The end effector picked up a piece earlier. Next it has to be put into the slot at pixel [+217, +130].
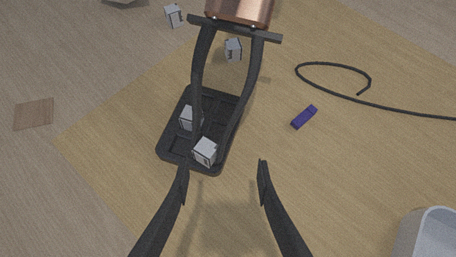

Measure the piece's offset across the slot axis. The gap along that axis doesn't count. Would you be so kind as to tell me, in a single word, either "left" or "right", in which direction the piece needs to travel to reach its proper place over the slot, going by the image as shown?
right

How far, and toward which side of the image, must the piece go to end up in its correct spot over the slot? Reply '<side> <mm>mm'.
right 14.6mm

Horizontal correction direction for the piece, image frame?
right

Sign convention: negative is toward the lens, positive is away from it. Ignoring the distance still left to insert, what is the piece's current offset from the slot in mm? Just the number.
-30.3

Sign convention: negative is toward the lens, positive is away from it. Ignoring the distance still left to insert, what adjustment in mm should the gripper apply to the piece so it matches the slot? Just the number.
30.3

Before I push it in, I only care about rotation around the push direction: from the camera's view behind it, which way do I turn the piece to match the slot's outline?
Counterclockwise

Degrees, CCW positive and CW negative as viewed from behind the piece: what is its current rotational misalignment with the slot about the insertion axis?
-14°

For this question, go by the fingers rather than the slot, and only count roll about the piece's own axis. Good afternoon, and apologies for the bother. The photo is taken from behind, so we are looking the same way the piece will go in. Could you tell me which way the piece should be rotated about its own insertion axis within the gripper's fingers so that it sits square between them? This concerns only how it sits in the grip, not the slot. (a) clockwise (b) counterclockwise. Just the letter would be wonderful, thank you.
b
